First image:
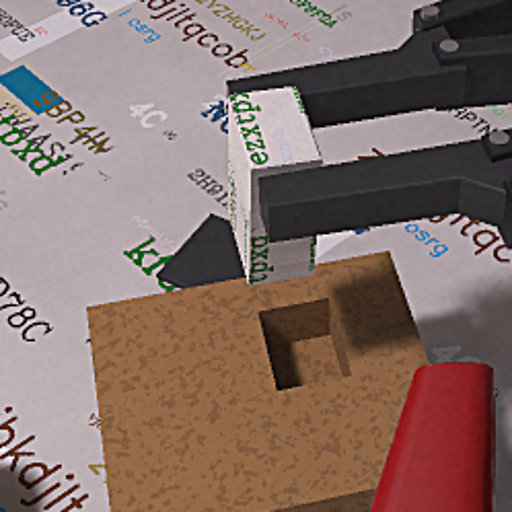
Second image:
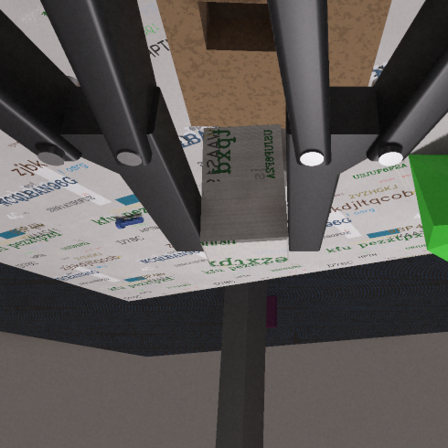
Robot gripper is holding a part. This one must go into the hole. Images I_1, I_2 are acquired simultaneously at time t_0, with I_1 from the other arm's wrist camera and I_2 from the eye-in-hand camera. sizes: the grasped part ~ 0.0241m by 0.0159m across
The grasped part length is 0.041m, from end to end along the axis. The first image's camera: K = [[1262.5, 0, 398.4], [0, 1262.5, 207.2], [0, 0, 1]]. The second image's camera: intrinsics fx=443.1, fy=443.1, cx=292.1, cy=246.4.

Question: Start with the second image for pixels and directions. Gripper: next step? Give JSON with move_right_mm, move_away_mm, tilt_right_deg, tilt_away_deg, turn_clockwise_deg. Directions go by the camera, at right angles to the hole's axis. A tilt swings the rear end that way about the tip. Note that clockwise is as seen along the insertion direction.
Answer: {"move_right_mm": -2.5, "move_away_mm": -6.6, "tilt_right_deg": -3, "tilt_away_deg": 5, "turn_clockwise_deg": 2}
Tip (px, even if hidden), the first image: (270, 245)
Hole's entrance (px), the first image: (303, 343)
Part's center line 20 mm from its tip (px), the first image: (272, 189)
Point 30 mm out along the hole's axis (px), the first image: (298, 268)
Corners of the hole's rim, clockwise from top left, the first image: (257, 311), (328, 297), (351, 375), (277, 391)
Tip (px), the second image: (244, 141)
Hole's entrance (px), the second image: (243, 28)
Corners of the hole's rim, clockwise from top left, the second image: (197, 1), (284, 4), (283, 52), (206, 49)
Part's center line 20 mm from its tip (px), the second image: (245, 192)
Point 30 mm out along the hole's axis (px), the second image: (239, 97)
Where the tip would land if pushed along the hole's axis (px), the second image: (249, 44)
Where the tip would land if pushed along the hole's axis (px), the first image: (280, 352)
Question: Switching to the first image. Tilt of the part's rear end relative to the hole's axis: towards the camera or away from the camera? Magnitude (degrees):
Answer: 3° towards
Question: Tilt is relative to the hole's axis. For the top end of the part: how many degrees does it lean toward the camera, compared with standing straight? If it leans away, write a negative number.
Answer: +3°
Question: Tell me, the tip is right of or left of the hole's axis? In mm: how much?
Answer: 6.5 mm left
